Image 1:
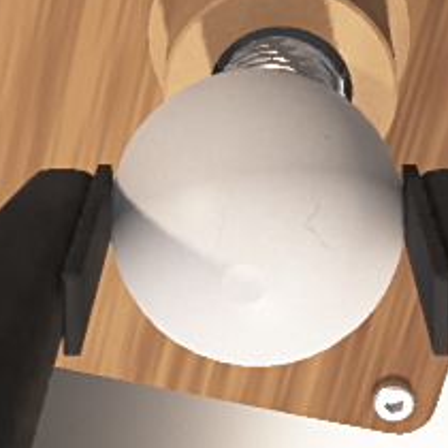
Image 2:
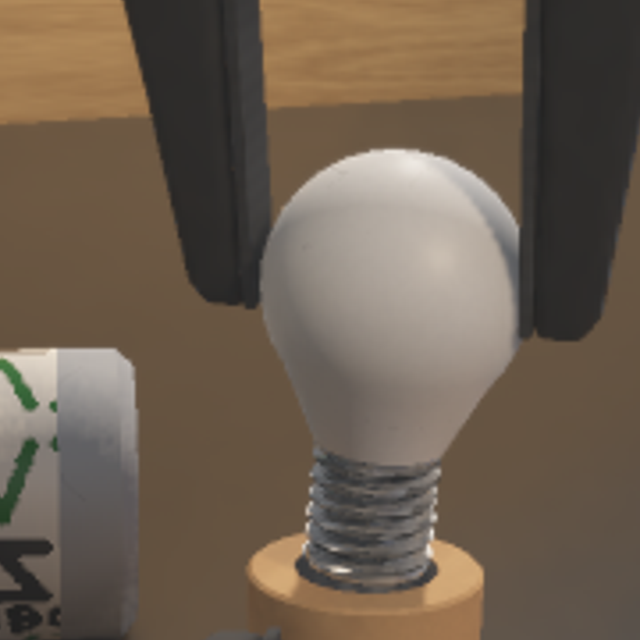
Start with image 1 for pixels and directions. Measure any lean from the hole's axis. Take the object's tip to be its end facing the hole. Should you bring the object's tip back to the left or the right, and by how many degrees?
The left, 5°
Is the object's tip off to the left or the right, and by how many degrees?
The right, 5°
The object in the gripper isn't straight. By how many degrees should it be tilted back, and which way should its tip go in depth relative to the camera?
3°, tip toward the camera
